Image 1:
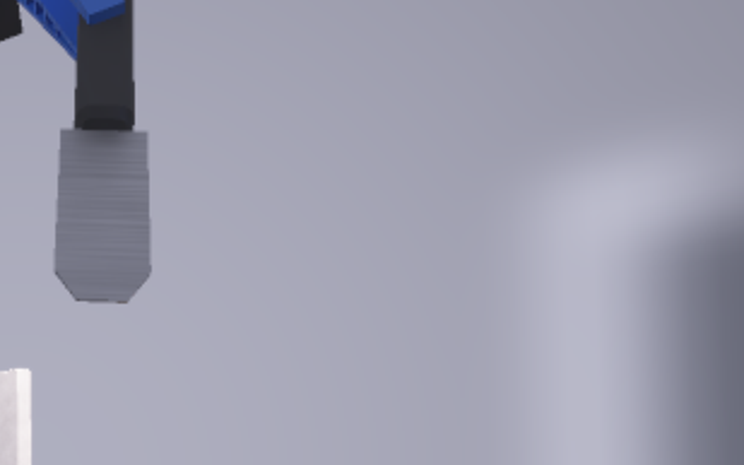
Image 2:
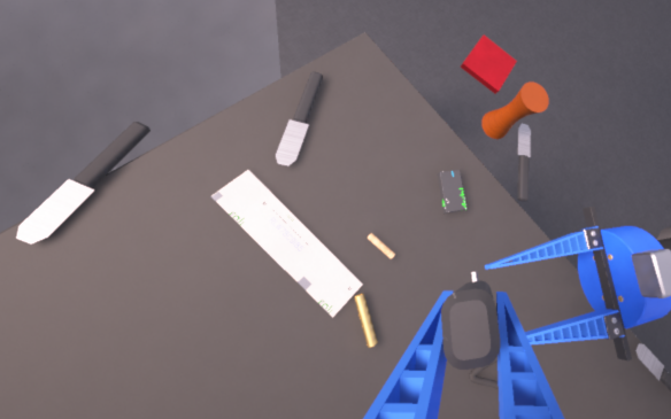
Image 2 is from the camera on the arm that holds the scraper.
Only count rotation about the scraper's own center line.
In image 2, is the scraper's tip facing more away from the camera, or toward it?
Away
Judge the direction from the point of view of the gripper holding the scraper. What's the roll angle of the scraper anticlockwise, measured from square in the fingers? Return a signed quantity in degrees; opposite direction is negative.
+9
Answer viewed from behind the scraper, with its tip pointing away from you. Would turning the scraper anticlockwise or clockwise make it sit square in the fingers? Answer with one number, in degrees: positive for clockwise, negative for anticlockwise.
+9
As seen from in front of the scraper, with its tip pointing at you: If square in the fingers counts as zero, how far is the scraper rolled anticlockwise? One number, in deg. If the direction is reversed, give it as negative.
-9
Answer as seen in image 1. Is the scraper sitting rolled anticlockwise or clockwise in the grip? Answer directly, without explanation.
Clockwise
